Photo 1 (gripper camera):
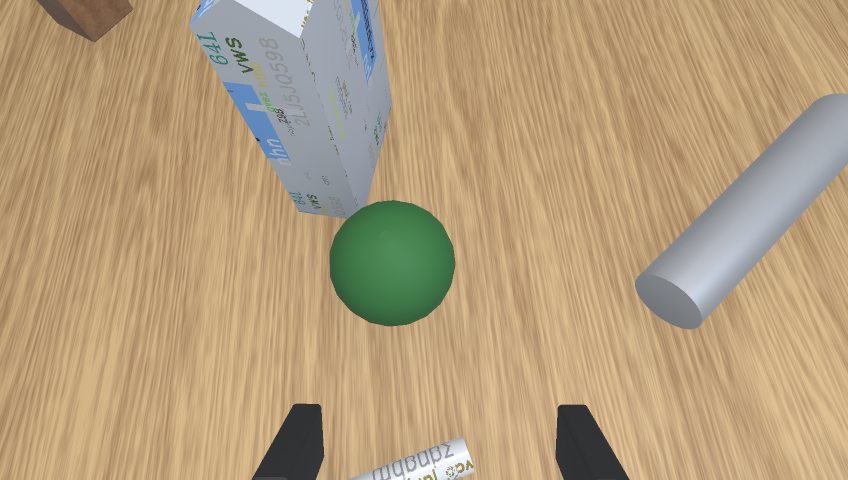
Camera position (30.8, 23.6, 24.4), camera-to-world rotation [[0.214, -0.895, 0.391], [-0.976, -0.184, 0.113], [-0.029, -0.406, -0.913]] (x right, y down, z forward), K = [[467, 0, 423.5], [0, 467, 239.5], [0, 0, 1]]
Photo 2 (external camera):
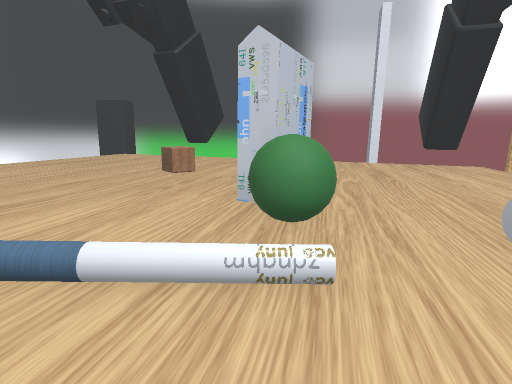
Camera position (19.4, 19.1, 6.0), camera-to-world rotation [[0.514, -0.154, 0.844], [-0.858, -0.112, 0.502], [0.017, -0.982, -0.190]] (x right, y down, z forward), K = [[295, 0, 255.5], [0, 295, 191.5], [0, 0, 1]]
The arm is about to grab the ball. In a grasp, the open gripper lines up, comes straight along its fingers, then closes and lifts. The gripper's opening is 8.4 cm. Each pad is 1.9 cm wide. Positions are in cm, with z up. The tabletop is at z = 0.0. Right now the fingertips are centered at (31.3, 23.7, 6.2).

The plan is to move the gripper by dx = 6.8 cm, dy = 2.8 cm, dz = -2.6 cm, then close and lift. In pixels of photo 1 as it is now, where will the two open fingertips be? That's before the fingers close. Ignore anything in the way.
(321, 269) and (498, 268)

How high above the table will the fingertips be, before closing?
3.6 cm

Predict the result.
It's held firmly, and lifts cleanly.

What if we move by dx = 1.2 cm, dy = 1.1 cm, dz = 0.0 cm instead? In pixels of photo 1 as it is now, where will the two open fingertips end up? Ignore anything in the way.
(304, 390) and (529, 390)

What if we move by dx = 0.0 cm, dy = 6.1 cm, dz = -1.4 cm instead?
(186, 398) and (393, 399)
